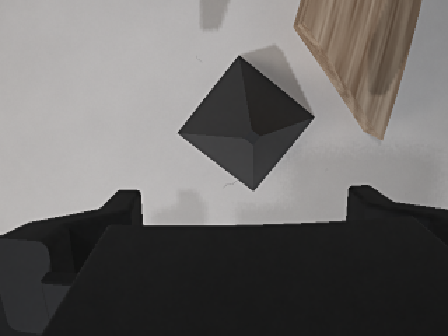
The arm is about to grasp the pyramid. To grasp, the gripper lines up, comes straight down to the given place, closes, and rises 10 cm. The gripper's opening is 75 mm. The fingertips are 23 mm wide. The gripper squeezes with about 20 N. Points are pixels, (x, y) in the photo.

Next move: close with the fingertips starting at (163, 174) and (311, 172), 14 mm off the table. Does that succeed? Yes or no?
No
